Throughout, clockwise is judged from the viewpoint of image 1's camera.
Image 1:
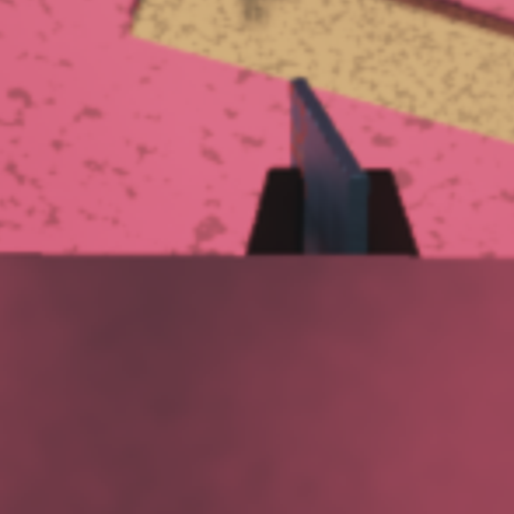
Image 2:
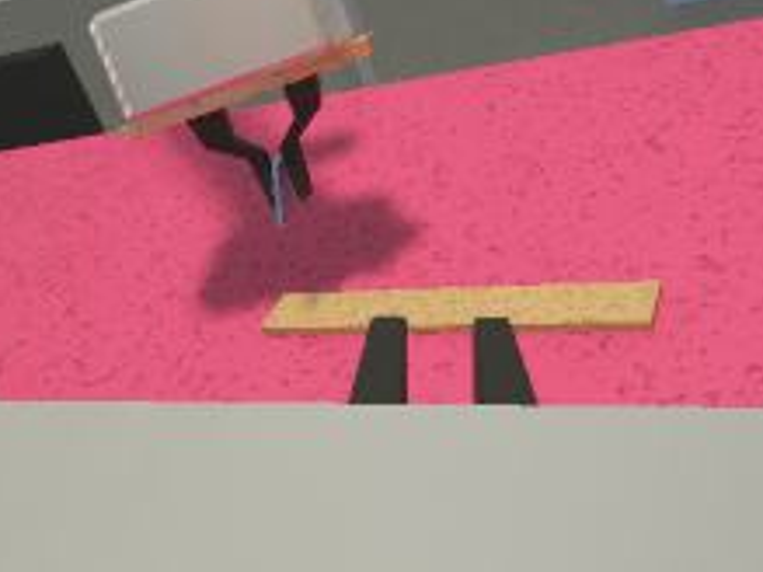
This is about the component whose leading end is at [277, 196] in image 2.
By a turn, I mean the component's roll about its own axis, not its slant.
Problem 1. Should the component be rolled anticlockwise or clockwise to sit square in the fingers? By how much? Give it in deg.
16 degrees clockwise
